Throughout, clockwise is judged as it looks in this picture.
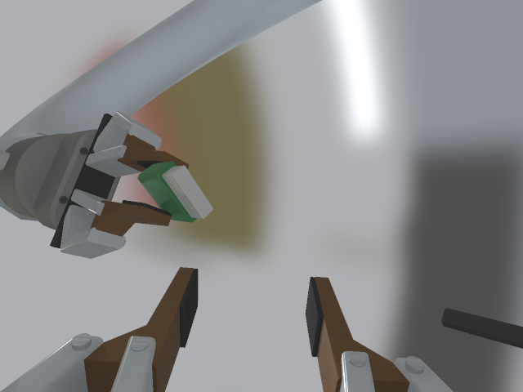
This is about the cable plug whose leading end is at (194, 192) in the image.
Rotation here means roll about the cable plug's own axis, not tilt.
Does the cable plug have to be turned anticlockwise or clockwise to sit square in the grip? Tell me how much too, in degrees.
32° anticlockwise
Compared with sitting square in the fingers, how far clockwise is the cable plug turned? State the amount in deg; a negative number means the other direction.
+32
